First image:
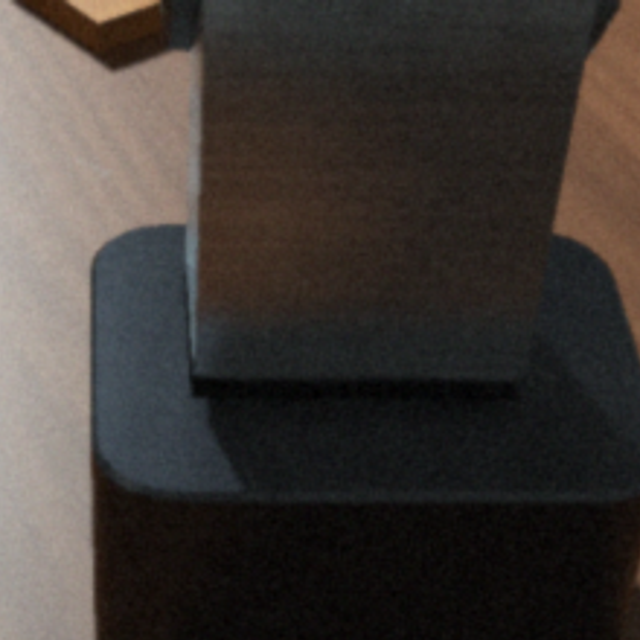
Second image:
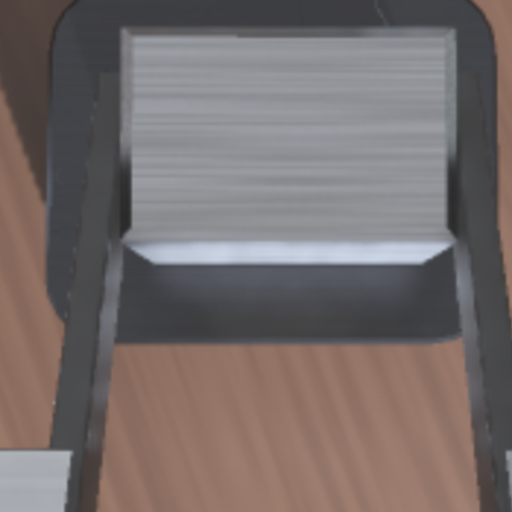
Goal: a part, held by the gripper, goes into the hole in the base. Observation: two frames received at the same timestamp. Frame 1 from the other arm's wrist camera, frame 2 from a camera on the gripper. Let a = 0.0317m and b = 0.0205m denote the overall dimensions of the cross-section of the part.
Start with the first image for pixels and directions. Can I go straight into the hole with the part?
Yes. It's lined up and straight, so guide it straight in.
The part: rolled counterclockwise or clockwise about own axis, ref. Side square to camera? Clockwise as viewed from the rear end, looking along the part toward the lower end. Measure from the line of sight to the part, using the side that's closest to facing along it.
Counterclockwise
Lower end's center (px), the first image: x=349, y=323
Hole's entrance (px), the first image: x=347, y=335
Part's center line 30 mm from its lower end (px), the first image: x=379, y=29
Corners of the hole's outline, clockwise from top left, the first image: x=183, y=272, x=491, y=276, x=521, y=401, x=190, y=398
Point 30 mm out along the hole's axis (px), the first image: x=378, y=44
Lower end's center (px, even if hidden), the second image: x=287, y=179
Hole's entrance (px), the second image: x=288, y=180
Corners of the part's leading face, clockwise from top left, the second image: x=166, y=104, x=408, y=105, x=410, y=253, x=165, y=253
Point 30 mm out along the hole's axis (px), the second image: x=288, y=150
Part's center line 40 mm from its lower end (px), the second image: x=288, y=137
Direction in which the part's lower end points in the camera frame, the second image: [0.00, 0.12, 0.99]
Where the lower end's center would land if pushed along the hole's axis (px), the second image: x=287, y=180
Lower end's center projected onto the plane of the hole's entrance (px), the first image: x=348, y=335
